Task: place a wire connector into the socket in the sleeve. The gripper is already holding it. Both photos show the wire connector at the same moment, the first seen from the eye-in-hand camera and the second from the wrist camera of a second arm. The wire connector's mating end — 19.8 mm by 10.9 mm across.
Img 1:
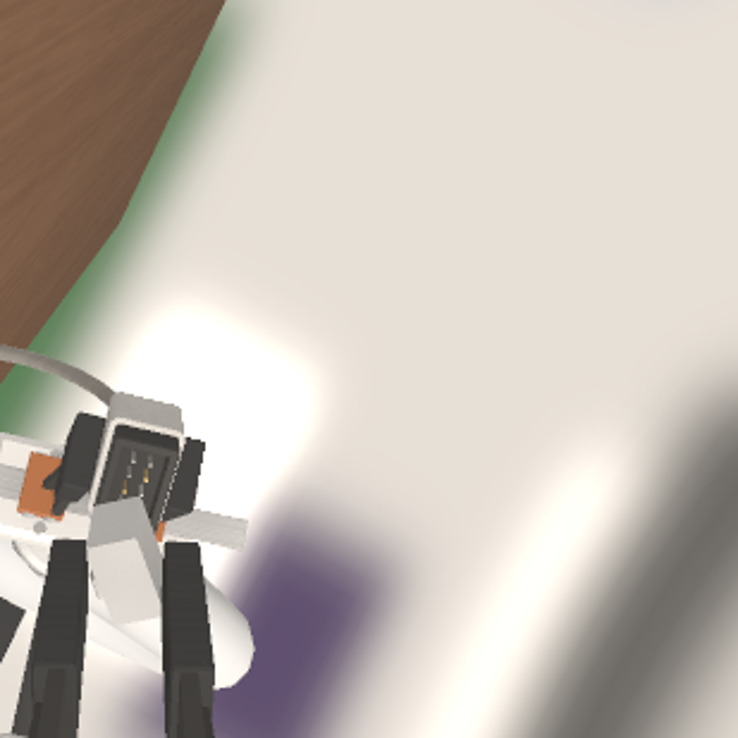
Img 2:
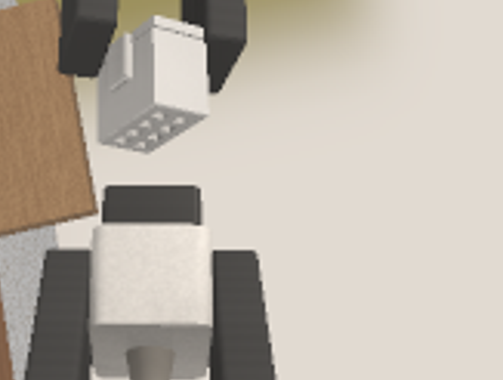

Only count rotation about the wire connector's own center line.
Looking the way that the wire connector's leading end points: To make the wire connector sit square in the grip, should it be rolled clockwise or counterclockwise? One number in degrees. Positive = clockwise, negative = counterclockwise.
18

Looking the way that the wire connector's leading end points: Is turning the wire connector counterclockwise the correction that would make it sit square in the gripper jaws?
no

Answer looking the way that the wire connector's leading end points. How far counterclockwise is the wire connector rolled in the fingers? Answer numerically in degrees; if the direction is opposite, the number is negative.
18

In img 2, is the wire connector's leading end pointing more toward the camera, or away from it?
toward
